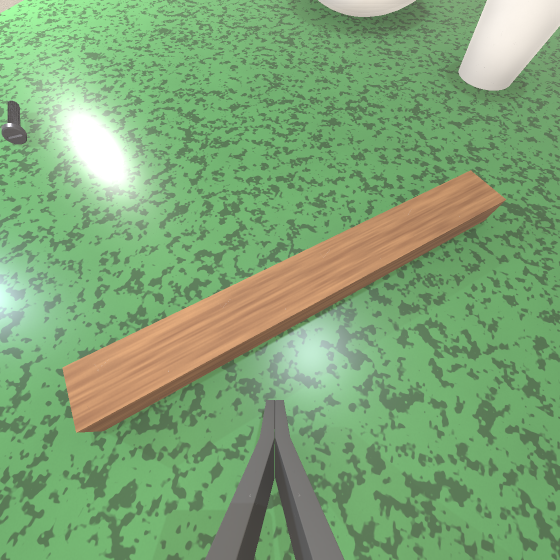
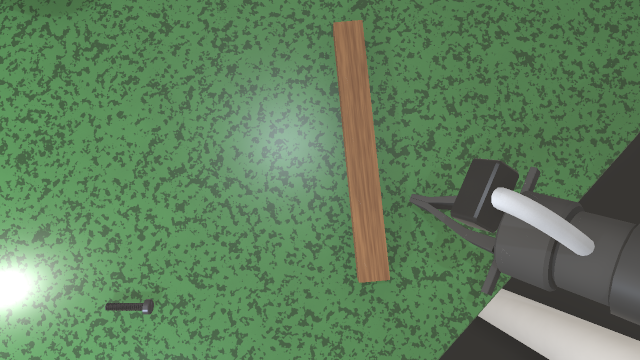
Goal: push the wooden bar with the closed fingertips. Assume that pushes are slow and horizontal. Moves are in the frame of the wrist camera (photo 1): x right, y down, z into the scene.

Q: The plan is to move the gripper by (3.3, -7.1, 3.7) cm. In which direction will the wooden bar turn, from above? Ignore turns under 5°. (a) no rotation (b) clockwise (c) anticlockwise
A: a
